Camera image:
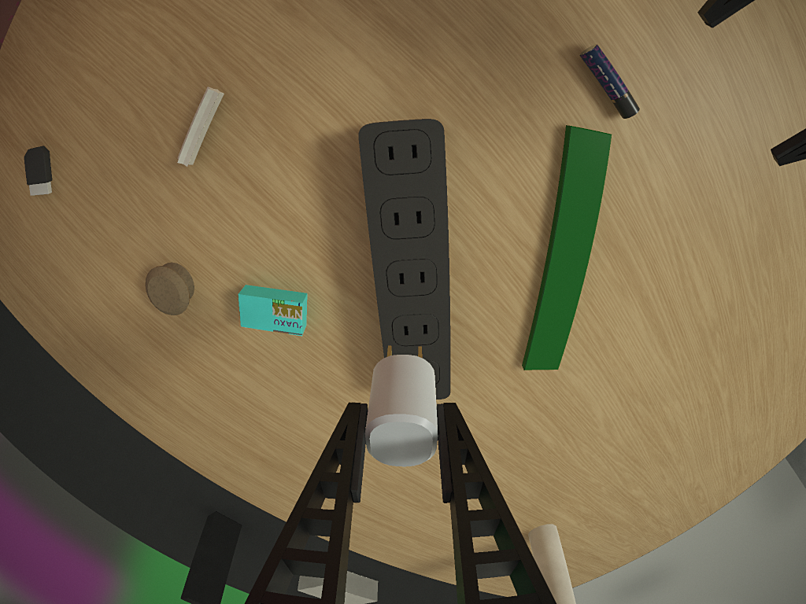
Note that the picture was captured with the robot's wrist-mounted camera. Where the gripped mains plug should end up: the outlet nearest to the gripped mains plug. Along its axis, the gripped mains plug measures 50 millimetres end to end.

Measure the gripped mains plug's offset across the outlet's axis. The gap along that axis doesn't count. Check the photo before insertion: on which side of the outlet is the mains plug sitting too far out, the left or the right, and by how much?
The left, 4.1 mm
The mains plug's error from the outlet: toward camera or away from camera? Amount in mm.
Toward camera, 2.3 mm.
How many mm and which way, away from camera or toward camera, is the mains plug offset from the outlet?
2.3 mm toward the camera.
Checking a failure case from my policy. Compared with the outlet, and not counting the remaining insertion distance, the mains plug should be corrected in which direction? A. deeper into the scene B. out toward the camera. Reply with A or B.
A
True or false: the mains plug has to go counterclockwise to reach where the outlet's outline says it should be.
True.
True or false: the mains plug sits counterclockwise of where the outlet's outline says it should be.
False.
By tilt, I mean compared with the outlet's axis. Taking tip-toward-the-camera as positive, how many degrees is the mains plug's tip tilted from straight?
2 degrees
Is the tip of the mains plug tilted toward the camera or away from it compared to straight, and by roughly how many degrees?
Toward the camera, 2°
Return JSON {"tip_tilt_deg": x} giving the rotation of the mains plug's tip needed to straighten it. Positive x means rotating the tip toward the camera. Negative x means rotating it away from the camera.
{"tip_tilt_deg": -2}
